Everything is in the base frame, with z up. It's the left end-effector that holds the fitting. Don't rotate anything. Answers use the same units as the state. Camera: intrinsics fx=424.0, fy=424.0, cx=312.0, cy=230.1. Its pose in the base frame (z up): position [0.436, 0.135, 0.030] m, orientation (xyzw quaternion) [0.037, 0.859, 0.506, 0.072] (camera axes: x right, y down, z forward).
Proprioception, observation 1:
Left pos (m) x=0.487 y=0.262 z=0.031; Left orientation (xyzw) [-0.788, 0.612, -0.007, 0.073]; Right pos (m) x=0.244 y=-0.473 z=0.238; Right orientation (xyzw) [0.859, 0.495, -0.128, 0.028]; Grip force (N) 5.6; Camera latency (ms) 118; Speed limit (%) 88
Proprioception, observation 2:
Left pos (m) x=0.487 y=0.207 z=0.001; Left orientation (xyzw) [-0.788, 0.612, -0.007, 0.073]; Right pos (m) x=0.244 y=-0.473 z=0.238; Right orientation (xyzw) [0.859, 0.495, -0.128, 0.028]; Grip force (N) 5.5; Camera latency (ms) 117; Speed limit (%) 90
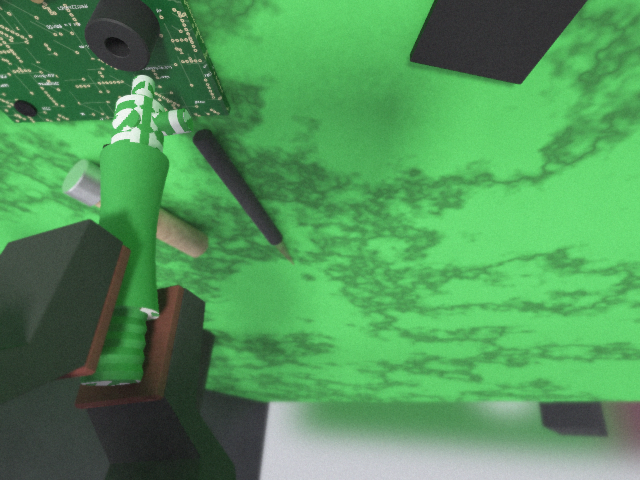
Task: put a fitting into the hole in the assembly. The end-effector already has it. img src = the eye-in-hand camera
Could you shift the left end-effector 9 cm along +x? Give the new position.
x=0.577 y=0.207 z=0.001

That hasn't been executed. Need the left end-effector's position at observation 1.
x=0.487 y=0.262 z=0.031

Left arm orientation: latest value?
[-0.788, 0.612, -0.007, 0.073]

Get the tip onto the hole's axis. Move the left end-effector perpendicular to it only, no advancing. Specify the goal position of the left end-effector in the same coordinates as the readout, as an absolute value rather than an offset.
x=0.491 y=0.200 z=0.001
